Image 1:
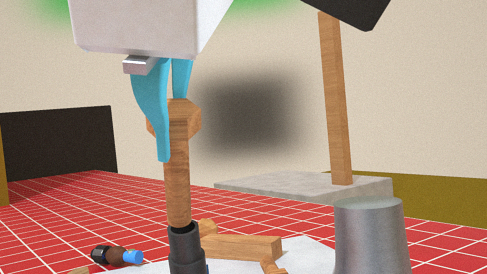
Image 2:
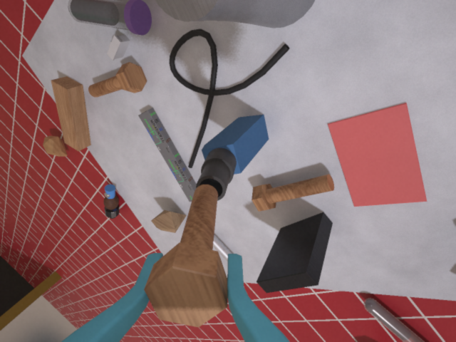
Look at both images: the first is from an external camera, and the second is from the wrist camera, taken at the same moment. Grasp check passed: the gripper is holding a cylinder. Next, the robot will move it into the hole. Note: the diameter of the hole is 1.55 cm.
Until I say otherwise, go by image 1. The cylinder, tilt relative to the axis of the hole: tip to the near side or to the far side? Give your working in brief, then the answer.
Tip at (179, 219)
50 mm back along its center line: (175, 152)
If it were straight, that would be at (169, 146)
The difference has a component of 5.6 px to the near side
At about 0.66 px/mm, that's 5.6 / 0.66 = 8.5 mm
Its back end leans asin(8.5 / 50) = 10° that way, so its tip points to the far side
Answer: far side

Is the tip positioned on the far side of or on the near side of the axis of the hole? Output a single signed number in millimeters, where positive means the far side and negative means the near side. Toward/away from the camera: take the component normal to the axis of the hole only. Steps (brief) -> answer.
Image 1: tip at (179, 219), hole at (182, 227)
Image 2: tip at (205, 195), hole at (210, 188)
Let g be the gap along the axis, d the offset away from image 1's camera, and s the offset to the right in image 1
s ≈ -1.5 mm
In image 1 it looks 5.1 mm out along the axis: 0.85 g + 0.52 d = 5.1
In image 2 it looks -1.5 mm across the axis (right is positive): -0.77 d - 0.63 s = -1.5
Solving: g = 4.1 mm, d = 3.2 mm
Answer: 3.2

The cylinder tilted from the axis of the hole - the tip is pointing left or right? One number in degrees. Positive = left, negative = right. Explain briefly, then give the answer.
Tip at (179, 219)
50 mm back along its center line: (175, 152)
If it were straight, that would be at (169, 146)
The difference has a component of 4.9 px right
At about 1.73 px/mm, that's 4.9 / 1.73 = 2.8 mm
Its back end leans asin(2.8 / 50) = 3° that way, so its tip points left
Answer: 3
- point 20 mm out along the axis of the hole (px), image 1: (179, 199)
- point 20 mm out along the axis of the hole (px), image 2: (203, 207)
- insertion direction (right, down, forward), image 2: [0.15, -0.48, 0.87]
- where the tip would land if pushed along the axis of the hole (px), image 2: (207, 191)
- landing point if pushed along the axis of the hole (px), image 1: (180, 224)

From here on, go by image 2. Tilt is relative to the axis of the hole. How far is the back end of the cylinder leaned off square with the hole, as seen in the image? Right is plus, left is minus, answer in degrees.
5°
